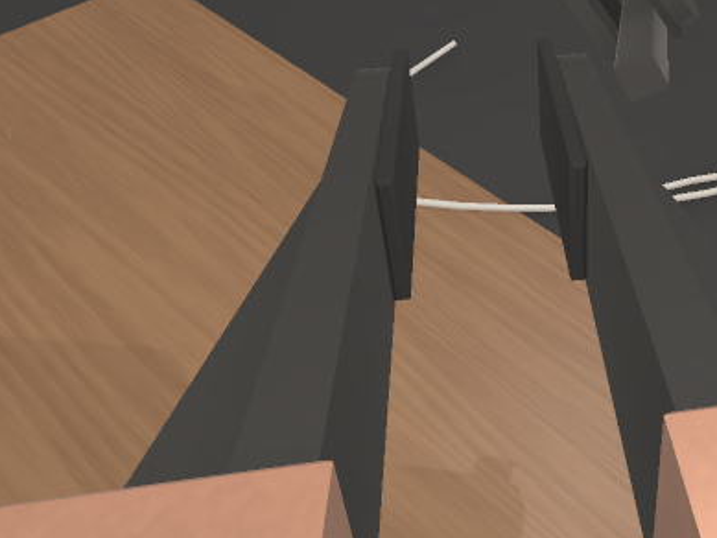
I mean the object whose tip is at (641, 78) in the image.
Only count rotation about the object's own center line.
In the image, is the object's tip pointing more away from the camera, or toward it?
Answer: toward
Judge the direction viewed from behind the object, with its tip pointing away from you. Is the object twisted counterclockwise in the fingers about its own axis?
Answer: yes
